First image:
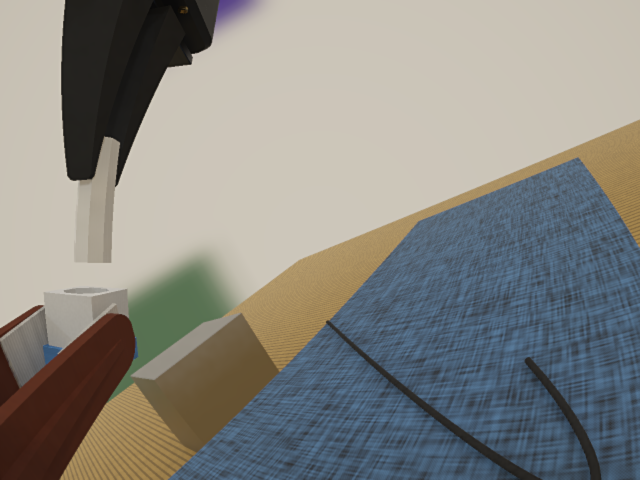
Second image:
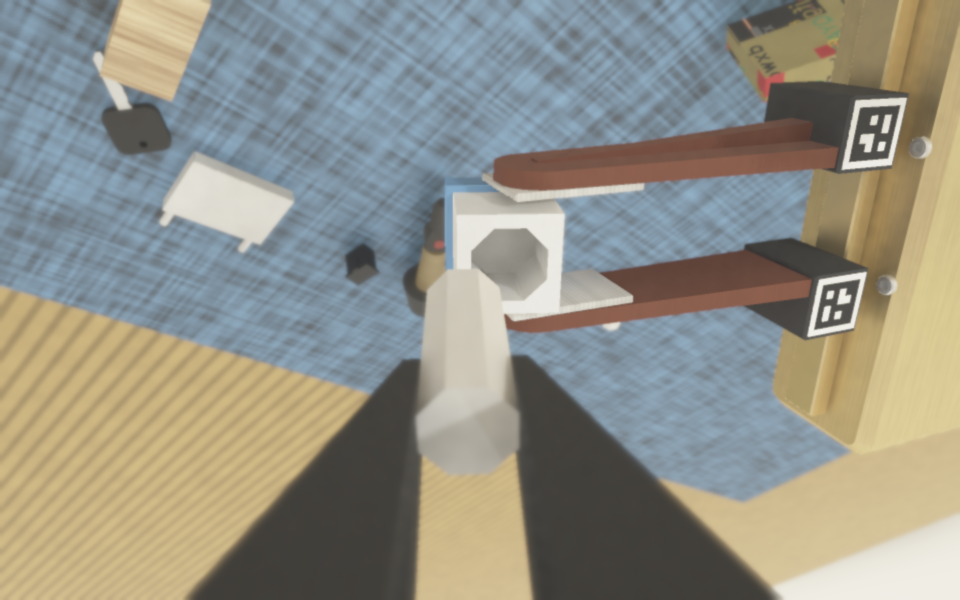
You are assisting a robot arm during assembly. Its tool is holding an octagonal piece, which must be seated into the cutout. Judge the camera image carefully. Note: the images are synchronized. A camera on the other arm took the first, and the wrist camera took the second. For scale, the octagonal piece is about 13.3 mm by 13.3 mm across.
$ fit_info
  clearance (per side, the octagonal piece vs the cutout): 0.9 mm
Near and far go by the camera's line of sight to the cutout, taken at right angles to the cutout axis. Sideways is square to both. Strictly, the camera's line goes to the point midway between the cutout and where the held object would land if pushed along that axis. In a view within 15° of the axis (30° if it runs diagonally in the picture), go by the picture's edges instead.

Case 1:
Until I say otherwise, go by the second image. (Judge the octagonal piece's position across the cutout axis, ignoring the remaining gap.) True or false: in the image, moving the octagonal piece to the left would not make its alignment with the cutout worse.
False

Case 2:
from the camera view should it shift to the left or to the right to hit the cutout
to the right

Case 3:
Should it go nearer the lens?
Yes

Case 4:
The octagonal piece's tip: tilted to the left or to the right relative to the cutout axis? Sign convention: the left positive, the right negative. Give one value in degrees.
-2
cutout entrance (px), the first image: (85, 290)
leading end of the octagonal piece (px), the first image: (92, 262)
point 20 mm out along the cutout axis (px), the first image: (85, 227)
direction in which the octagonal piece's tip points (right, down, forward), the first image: [0.00, 1.00, -0.05]
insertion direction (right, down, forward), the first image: [0.00, 1.00, -0.01]
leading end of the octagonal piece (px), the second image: (463, 302)
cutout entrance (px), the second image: (509, 265)
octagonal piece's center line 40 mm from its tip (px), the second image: (467, 420)
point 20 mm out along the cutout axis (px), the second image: (523, 306)
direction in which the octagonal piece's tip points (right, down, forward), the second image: [-0.03, -0.39, 0.92]
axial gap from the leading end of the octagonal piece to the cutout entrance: 8 mm
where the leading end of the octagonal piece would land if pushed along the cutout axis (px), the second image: (461, 285)
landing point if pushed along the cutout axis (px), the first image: (93, 286)

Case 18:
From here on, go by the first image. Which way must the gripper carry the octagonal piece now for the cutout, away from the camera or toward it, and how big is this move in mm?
Toward the camera, 10 mm.
